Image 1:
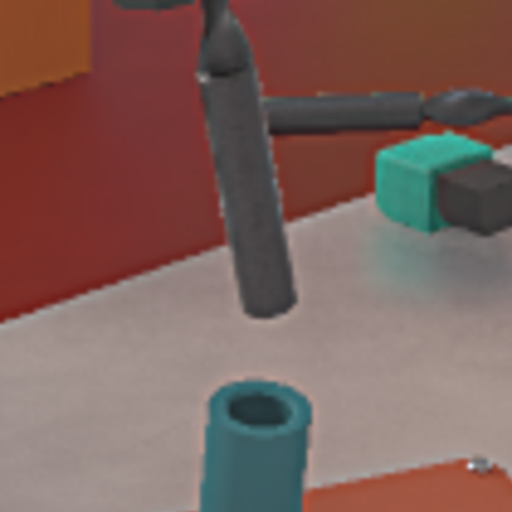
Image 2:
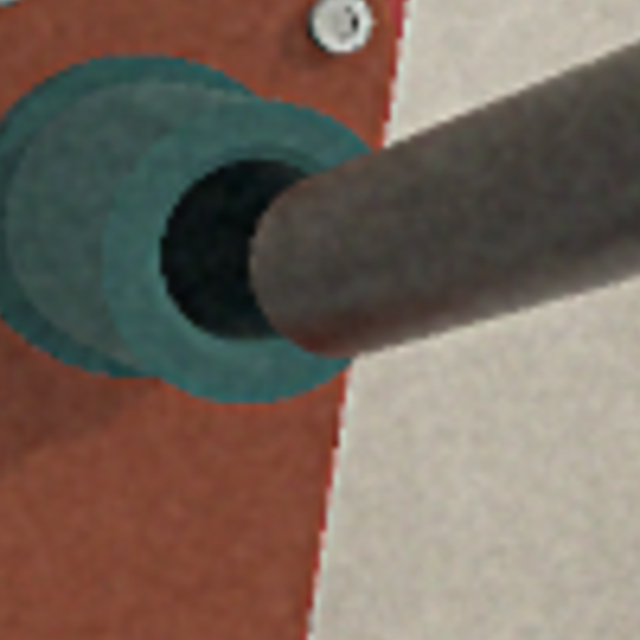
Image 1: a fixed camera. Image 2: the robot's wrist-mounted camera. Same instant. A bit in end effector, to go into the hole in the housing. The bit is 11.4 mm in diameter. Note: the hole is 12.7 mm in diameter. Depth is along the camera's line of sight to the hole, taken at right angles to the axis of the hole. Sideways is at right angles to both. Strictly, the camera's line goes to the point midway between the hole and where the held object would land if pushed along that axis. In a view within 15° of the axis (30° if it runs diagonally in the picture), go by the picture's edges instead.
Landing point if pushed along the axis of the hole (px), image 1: (259, 414)
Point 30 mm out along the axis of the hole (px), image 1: (272, 279)
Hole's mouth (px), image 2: (258, 252)
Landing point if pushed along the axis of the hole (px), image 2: (226, 233)
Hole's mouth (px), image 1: (260, 407)
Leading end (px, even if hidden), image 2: (335, 267)
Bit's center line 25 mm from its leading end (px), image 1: (250, 200)
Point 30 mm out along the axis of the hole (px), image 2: (393, 295)
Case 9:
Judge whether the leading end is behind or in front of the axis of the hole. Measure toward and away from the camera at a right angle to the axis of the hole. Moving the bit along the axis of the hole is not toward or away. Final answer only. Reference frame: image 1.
In front
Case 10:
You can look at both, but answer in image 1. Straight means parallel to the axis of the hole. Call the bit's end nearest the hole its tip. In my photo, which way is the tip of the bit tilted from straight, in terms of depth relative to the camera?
Away from the camera
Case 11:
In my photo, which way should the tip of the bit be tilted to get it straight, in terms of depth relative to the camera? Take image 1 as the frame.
Toward the camera
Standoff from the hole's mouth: 25 mm
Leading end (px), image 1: (270, 307)
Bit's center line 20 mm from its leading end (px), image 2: (468, 220)
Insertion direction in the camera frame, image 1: [-0.13, 0.90, 0.42]
